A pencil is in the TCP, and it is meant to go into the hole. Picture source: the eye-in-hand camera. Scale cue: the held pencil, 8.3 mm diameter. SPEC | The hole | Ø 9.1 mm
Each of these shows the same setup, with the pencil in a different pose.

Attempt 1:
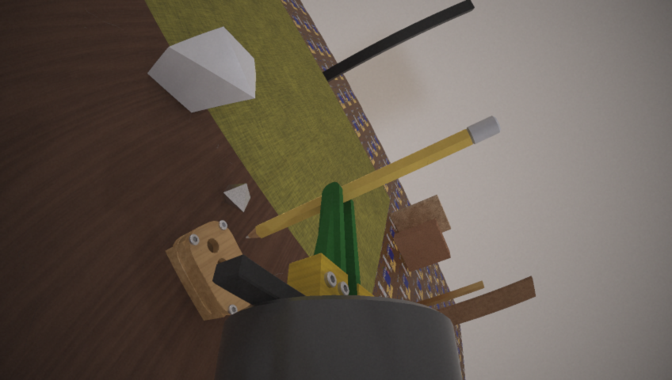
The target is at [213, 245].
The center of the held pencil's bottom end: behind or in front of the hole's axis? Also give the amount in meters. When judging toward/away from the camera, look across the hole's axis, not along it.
0.009 m behind
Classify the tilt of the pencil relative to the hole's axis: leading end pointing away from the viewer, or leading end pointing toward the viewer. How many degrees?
1 degree toward
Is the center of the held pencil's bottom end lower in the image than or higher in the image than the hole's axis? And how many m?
0.003 m lower
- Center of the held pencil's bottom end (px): [246, 237]
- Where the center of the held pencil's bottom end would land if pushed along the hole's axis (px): [224, 246]
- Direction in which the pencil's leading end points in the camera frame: [-0.85, 0.39, 0.35]

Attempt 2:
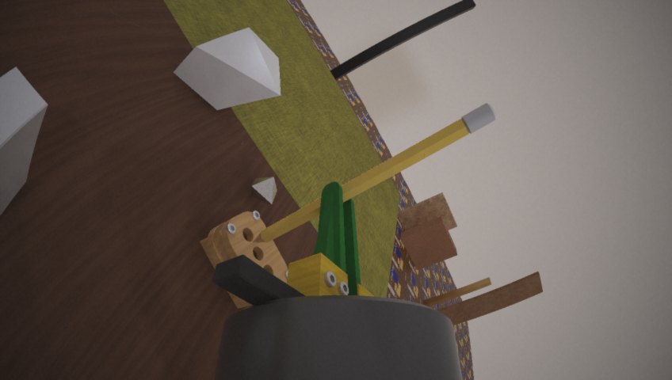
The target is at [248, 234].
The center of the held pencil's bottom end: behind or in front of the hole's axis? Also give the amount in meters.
0.008 m in front
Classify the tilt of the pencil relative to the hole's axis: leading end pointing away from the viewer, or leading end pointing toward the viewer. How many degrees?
2 degrees away
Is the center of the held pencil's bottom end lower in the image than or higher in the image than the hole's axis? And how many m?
0.006 m lower
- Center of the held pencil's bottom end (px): [252, 242]
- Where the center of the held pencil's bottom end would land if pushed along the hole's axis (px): [244, 246]
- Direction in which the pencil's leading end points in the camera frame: [-0.80, 0.45, 0.39]

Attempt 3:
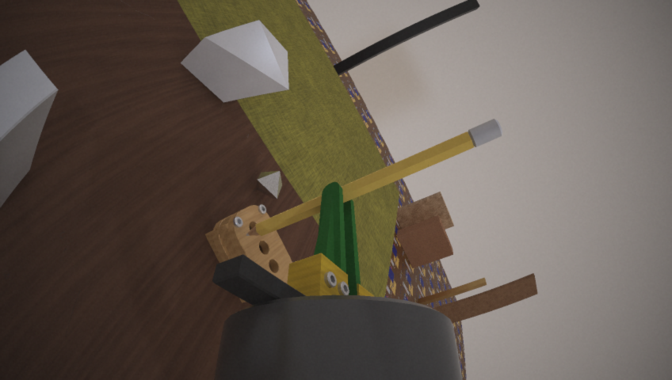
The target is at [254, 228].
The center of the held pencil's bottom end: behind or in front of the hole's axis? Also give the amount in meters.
0.011 m in front
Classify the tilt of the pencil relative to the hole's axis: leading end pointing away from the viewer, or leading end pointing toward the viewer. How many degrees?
0 degrees
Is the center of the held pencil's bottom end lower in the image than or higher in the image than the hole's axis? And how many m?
0.002 m lower
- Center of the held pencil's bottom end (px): [246, 235]
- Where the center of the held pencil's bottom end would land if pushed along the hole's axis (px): [244, 235]
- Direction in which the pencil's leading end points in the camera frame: [-0.85, 0.37, 0.37]

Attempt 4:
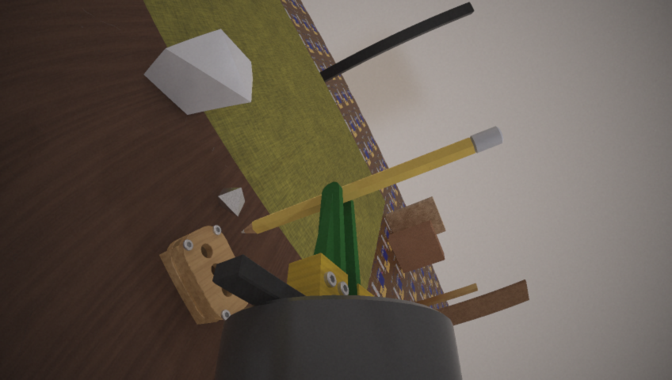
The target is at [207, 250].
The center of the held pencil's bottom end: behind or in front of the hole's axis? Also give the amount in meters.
0.009 m behind
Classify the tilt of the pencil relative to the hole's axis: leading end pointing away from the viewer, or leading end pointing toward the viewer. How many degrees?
1 degree toward
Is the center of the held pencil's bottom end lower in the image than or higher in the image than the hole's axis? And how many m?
0.002 m higher
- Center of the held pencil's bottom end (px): [241, 232]
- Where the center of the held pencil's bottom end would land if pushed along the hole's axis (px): [215, 243]
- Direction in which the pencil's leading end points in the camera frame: [-0.88, 0.34, 0.33]

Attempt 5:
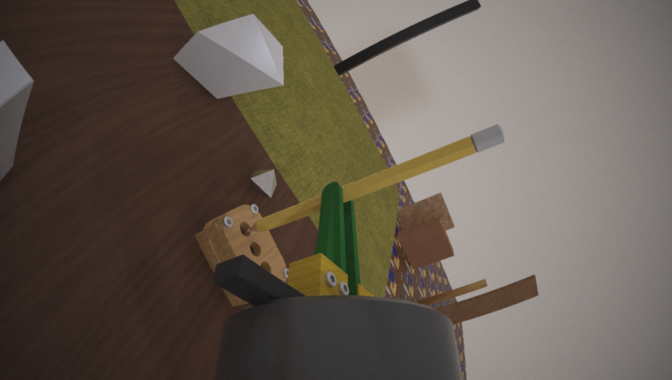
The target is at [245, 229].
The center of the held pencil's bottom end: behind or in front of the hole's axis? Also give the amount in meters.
0.000 m
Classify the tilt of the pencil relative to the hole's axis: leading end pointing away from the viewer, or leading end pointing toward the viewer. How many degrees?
2 degrees away
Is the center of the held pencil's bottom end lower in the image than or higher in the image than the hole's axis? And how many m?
0.001 m lower
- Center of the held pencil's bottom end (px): [247, 230]
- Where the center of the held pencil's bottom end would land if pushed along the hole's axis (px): [247, 230]
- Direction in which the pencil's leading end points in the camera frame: [-0.85, 0.34, 0.41]

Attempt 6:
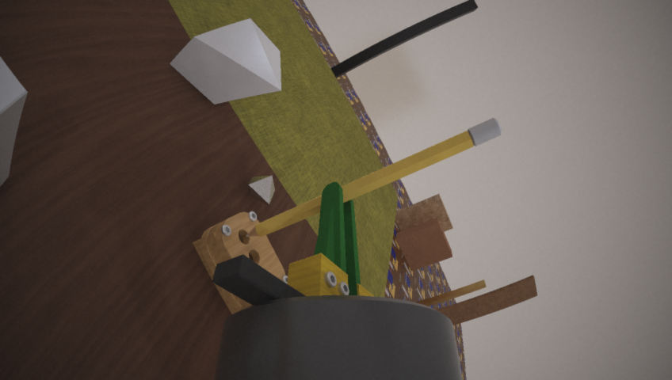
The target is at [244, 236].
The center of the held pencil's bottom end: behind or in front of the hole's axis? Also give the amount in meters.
0.000 m
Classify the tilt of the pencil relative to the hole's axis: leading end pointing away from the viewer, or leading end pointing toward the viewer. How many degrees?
0 degrees
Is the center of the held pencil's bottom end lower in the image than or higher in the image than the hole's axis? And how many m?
0.000 m
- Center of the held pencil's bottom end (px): [246, 235]
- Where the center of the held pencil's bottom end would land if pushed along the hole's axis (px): [244, 236]
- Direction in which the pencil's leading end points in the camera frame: [-0.85, 0.38, 0.36]

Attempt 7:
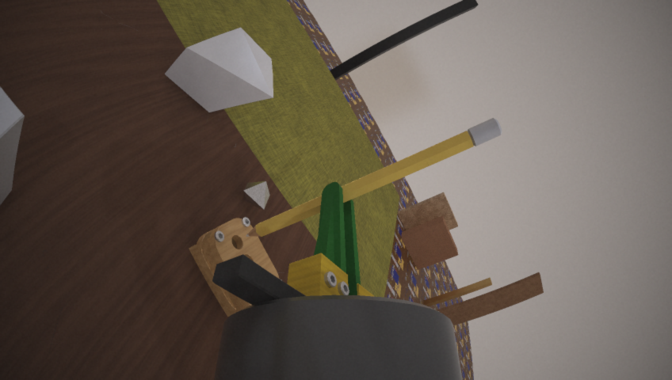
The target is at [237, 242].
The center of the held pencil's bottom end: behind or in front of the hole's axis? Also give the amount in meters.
0.002 m in front
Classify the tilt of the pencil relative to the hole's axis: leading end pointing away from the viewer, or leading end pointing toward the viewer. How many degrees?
1 degree toward
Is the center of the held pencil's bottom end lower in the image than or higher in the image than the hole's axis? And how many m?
0.001 m higher
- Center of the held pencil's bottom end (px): [246, 235]
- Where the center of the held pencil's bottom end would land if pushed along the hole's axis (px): [235, 240]
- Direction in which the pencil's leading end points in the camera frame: [-0.85, 0.38, 0.36]
